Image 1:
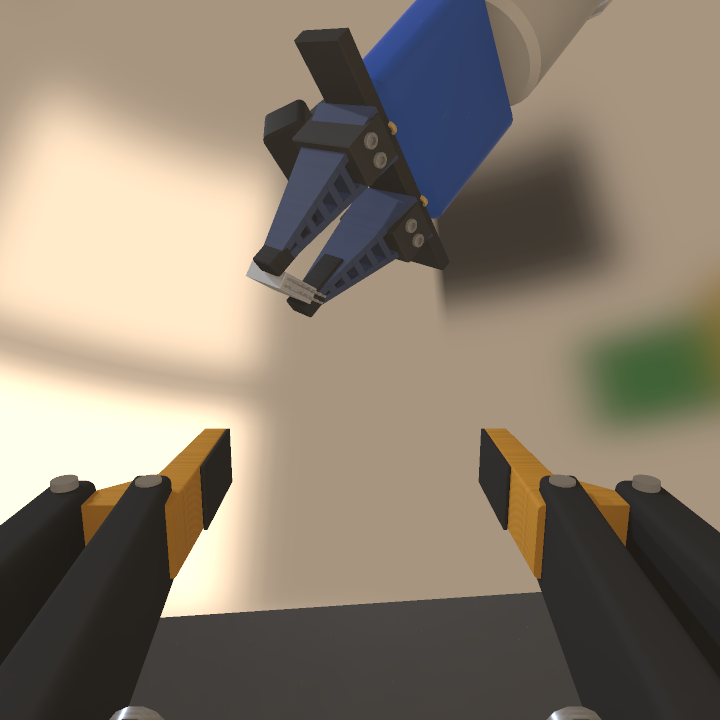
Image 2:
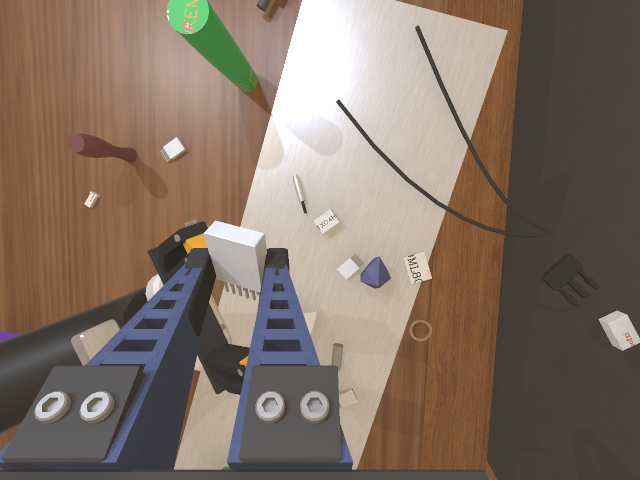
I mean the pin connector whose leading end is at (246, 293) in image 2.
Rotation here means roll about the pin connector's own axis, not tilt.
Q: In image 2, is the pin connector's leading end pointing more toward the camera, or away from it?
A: Away
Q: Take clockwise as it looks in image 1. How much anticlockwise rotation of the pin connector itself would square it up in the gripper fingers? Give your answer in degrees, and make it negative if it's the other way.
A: -20
